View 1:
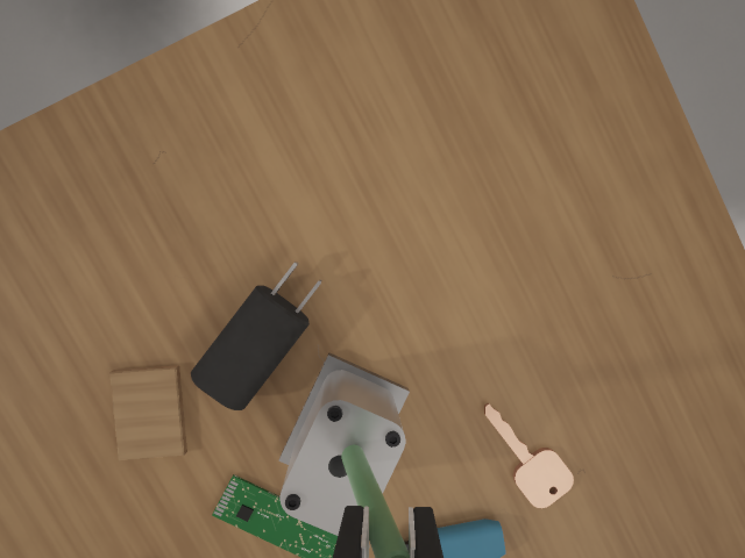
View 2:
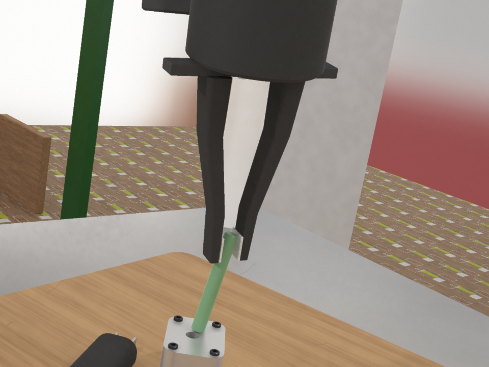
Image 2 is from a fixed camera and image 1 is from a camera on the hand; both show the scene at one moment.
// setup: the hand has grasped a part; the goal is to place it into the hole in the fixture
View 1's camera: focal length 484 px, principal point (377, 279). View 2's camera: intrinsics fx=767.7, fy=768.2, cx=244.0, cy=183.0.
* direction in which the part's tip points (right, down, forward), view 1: [-0.22, -0.09, 0.97]
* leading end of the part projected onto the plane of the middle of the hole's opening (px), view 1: (352, 454)
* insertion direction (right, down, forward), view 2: [-0.17, 0.95, 0.25]
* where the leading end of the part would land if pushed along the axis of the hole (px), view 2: (197, 331)
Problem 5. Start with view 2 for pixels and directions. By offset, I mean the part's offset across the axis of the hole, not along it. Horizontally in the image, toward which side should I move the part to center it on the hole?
The left.
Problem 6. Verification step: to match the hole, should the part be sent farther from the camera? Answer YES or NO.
NO
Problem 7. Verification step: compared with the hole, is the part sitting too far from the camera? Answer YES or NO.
YES
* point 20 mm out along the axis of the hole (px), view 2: (198, 303)
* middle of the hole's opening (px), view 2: (192, 335)
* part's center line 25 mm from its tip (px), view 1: (366, 490)
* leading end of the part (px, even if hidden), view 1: (352, 454)
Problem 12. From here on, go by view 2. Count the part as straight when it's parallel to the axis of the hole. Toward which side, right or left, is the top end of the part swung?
right
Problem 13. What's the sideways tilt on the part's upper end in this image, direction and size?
Right, 9°
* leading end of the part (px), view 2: (197, 330)
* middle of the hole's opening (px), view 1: (339, 466)
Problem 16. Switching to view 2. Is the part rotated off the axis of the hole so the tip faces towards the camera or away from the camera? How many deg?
3° towards
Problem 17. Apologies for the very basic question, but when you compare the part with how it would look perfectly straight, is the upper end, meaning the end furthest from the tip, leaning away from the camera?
Yes
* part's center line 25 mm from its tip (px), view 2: (211, 291)
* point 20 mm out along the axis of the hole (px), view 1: (338, 494)
